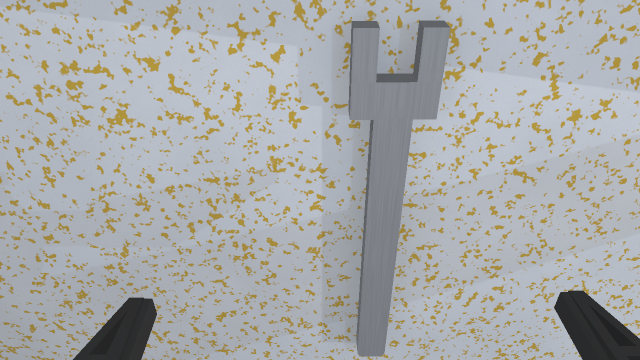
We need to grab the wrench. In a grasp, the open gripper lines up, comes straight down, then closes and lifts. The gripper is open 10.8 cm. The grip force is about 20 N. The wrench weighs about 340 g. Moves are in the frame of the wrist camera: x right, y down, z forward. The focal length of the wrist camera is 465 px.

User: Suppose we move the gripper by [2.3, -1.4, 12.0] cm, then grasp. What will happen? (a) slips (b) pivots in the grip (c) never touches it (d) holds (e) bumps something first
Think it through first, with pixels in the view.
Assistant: Open fingertips: [280, 218] and [484, 215]
Their height above the table: 0.4 cm
Way in: clear.
The fingers overlap it by 0.7 cm from their tips.
Width at the pads: 1.6 cm
Once gripped, the pads press on it head-on.
Weight: about 340 g
Center of mass: [382, 210], 0.5 cm horizontally from the middle of where it's gripped
The pads can hold that.
Answer: d

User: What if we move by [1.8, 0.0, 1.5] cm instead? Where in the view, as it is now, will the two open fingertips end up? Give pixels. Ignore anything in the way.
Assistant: [233, 292] and [590, 286]

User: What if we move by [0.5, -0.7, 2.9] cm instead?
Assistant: [200, 261] and [526, 256]

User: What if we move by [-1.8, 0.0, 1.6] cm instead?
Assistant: [115, 291] and [471, 285]

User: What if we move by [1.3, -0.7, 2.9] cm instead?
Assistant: [226, 260] and [551, 255]

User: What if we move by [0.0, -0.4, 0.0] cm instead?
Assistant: [155, 292] and [556, 285]

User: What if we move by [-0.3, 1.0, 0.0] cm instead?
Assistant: [144, 342] and [544, 335]

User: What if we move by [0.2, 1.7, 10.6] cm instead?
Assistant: [234, 282] and [452, 279]
